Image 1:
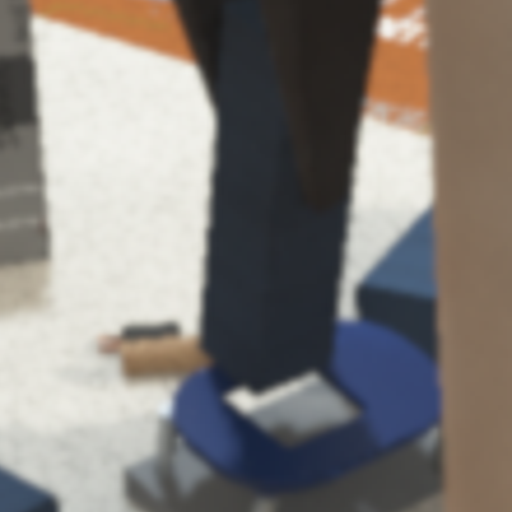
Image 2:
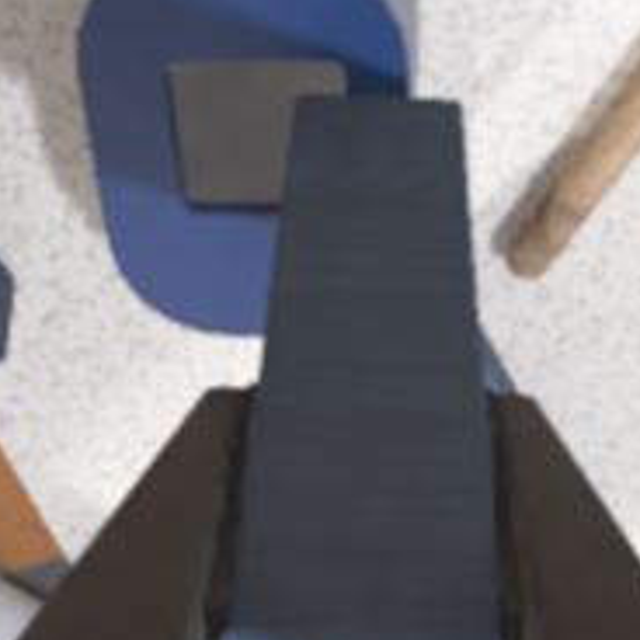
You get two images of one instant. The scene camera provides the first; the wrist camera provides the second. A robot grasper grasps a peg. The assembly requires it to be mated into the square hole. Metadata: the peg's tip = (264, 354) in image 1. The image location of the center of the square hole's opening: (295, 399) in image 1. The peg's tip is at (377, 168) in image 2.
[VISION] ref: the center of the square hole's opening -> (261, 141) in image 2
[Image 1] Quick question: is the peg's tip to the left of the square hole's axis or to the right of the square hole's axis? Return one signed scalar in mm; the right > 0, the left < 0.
-8.4
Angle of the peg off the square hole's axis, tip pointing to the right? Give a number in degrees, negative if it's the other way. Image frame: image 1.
0
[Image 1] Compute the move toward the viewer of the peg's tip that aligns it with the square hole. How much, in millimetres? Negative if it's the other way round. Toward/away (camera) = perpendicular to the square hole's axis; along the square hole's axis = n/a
15.7
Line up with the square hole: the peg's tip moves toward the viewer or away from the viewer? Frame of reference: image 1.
Toward
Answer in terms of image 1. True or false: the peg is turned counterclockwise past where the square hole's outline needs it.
False
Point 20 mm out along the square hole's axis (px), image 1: (302, 333)
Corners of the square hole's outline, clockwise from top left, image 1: (221, 390), (301, 353), (369, 408), (288, 446)
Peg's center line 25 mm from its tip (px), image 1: (272, 272)
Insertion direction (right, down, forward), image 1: [-0.05, 0.75, 0.66]
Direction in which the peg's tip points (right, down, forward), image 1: [-0.05, 0.75, 0.66]
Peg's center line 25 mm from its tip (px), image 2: (374, 266)
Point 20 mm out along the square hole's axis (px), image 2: (248, 217)
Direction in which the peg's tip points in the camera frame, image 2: [0.00, -0.62, 0.79]
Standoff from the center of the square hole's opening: 0.1 mm
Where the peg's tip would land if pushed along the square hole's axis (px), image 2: (377, 168)
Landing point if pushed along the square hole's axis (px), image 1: (264, 355)
